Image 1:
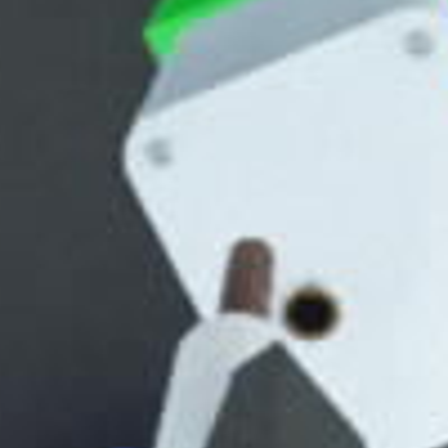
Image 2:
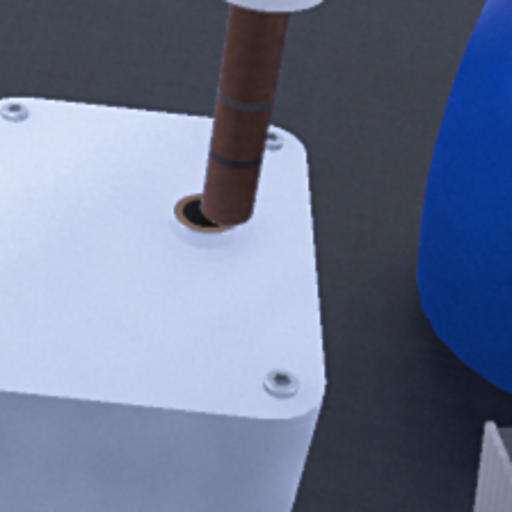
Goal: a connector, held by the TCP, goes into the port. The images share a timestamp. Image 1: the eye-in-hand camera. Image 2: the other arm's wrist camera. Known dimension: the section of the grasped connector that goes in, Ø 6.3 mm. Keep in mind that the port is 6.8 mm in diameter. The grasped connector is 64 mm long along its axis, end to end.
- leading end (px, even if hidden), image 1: [251, 255]
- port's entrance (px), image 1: [310, 313]
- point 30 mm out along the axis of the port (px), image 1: [304, 425]
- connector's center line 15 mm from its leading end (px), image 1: [244, 306]
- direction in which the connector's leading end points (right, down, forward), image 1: [-0.02, -0.29, 0.96]
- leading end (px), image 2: [225, 216]
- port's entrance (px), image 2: [206, 213]
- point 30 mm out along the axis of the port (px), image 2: [239, 12]
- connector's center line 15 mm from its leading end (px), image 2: [243, 108]
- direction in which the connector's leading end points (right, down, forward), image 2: [-0.08, 0.75, 0.66]
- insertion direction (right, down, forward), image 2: [-0.09, 0.74, 0.66]
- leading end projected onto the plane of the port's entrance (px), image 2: [213, 288]
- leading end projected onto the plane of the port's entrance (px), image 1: [257, 222]
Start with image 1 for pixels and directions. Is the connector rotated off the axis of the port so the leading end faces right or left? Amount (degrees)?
0°
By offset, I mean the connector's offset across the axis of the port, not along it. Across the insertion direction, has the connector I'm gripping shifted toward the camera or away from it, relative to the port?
It has shifted toward the camera.
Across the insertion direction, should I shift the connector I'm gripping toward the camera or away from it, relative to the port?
I should shift it away from the camera.
